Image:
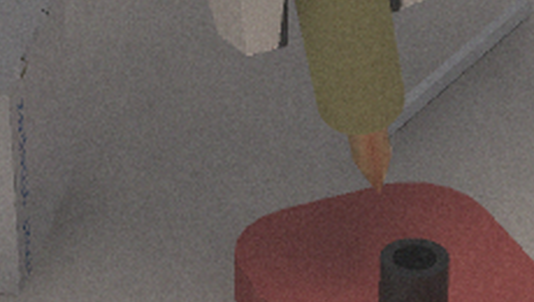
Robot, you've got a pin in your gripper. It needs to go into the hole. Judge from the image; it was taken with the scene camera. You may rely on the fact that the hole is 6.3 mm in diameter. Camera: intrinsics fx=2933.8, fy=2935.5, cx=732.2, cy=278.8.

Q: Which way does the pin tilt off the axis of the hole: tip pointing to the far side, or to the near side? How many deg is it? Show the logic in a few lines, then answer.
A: If it were straight, the pin would be seen about 56° from end-on
It's seen about 37° from end-on
Its top leans 56 - 37 = 19° to the near side, so its tip points to the far side
Answer: Far side, 19 degrees

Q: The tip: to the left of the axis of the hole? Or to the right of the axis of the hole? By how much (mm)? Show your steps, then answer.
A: Tip at [378, 189], hole at [414, 257]
Gap along the axis ≈ 8.5 mm
Pushed straight in, it lands at [377, 239]
Its miss has a component of 38.1 px left
Scale that way ≈ 7.07 px/mm
Offset = 38.1 / 7.07 = 5.4 mm
Answer: Left, 5.4 mm

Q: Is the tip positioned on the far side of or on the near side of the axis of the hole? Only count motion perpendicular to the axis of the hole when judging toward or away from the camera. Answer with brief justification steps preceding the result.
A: Tip at [378, 189], hole at [414, 257]
Gap along the axis ≈ 8.5 mm
Pushed straight in, it lands at [377, 239]
Its miss has a component of 17.1 px to the far side
Scale that way ≈ 4.01 px/mm
Offset = 17.1 / 4.01 = 4.3 mm
Answer: Far side

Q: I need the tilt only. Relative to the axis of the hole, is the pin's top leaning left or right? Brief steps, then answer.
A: Tip at [378, 189]
30 mm back along its center line: [352, 55]
If it were straight, that would be at [383, 5]
The difference has a component of 28.7 px left
At about 7.52 px/mm, that's 28.7 / 7.52 = 3.8 mm
Its top leans asin(3.8 / 30) = 7° that way, so its tip points right
Answer: Left
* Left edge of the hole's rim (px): [392, 257]
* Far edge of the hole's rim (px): [415, 245]
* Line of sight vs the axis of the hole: 55 degrees
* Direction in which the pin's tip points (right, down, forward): [0.02, 0.57, 0.82]
